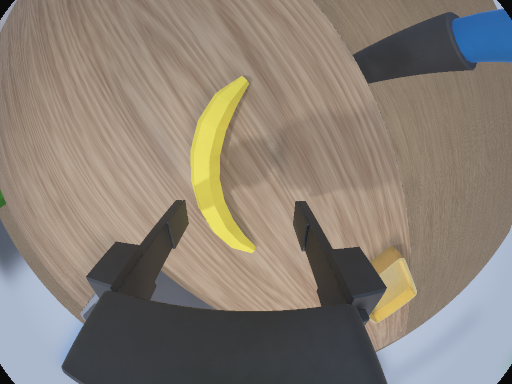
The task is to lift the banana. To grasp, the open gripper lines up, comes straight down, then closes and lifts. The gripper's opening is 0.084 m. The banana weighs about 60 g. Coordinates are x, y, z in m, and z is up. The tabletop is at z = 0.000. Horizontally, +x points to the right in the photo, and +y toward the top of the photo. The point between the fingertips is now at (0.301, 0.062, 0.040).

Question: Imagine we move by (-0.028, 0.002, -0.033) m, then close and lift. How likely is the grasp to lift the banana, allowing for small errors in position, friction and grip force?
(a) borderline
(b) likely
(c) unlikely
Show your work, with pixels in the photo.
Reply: Open fingertips: (170, 193) and (256, 194)
Their height above the table: 0.007 m
Way in: clear.
The fingers overlap it by 0.016 m from their tips.
Width at the pads: 0.030 m
Once gripped, the pads press on it head-on.
Weight: about 60 g
Center of mass: (215, 178), 0.020 m horizontally from the middle of where it's gripped
The pads can hold that.
Answer: b
